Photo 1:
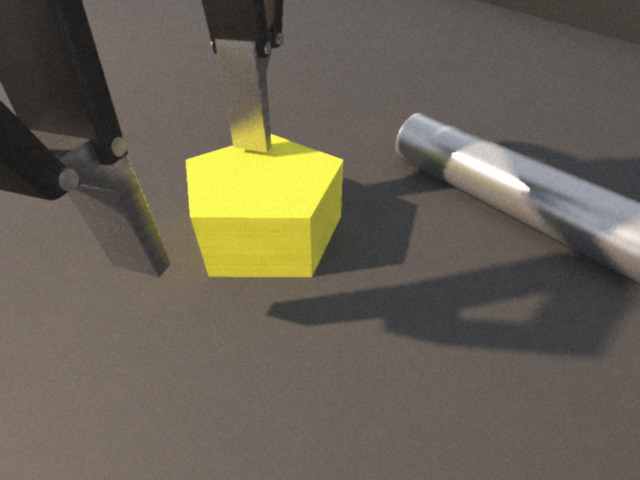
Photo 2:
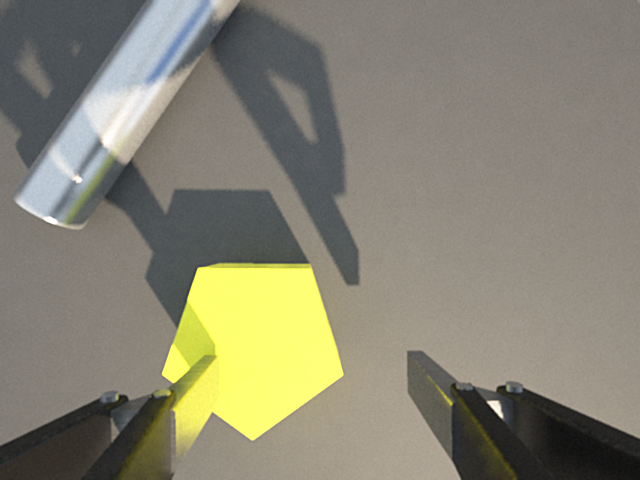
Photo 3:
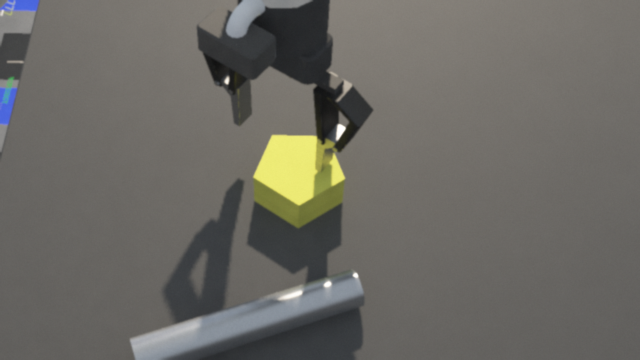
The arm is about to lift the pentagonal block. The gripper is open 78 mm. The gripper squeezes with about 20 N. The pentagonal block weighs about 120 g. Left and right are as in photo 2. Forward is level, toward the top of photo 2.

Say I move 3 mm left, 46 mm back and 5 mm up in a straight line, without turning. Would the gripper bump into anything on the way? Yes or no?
No
